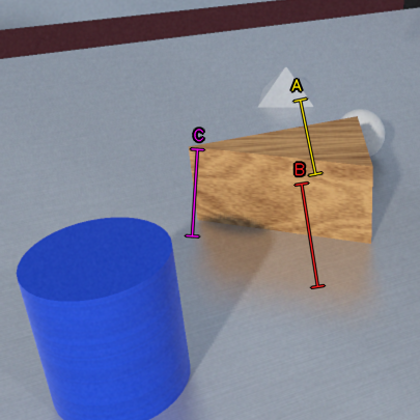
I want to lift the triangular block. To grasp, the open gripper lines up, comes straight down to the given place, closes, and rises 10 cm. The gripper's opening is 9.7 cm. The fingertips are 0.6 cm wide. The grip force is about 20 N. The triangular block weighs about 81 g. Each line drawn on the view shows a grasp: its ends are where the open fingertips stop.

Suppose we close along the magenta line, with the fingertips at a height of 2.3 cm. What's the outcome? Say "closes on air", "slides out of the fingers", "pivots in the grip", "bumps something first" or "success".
success
